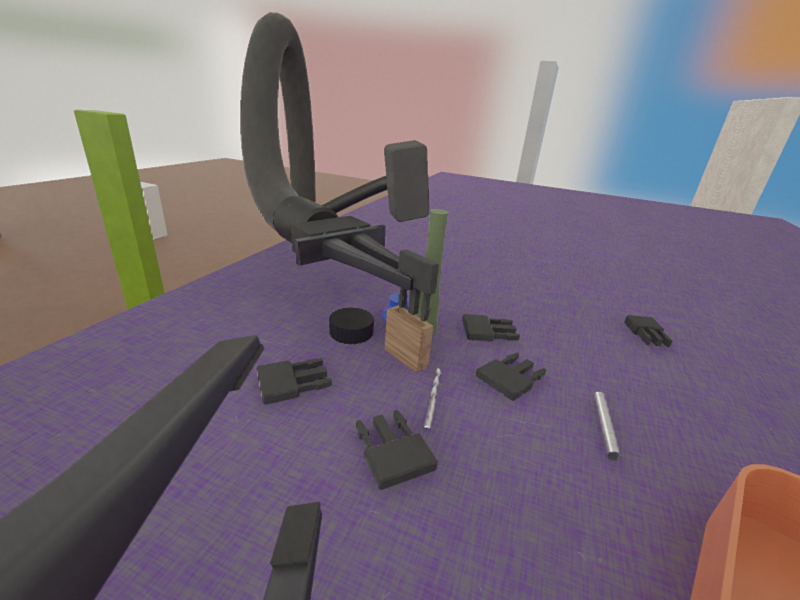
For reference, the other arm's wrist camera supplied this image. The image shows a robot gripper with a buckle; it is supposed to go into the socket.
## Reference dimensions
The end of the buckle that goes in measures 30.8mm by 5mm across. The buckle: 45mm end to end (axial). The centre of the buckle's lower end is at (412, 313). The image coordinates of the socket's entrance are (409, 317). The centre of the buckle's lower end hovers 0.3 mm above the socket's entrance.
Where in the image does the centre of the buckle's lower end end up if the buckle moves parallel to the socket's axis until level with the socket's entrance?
(412, 313)
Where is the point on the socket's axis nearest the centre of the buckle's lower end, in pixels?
(409, 317)
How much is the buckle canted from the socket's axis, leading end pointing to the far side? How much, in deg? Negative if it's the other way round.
-0.7
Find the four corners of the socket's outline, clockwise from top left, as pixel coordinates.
(393, 309), (398, 307), (426, 325), (421, 327)
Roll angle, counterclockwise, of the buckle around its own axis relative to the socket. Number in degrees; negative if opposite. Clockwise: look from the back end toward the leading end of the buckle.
0.0
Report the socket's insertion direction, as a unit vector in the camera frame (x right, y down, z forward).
[-0.07, 0.89, 0.45]
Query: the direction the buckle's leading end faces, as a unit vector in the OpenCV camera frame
[-0.08, 0.89, 0.44]
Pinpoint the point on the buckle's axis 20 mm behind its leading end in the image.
(415, 289)
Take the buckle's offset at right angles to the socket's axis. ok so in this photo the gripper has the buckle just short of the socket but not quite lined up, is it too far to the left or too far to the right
too far to the right
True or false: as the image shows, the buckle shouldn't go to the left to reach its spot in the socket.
False
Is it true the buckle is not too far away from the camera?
No
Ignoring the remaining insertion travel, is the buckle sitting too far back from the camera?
Yes.
